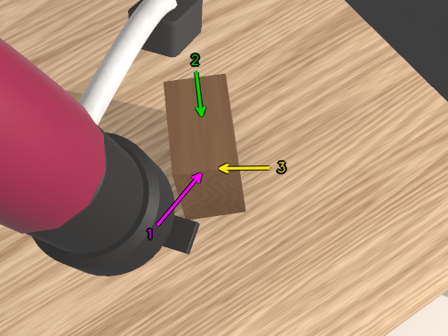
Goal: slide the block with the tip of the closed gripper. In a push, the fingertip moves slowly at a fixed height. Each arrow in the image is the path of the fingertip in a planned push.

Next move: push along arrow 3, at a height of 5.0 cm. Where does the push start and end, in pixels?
From (268, 167) to (220, 168)

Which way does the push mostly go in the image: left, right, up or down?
left

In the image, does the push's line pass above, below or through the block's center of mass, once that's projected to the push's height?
Below it

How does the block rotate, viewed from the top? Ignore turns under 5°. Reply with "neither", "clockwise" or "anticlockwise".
clockwise
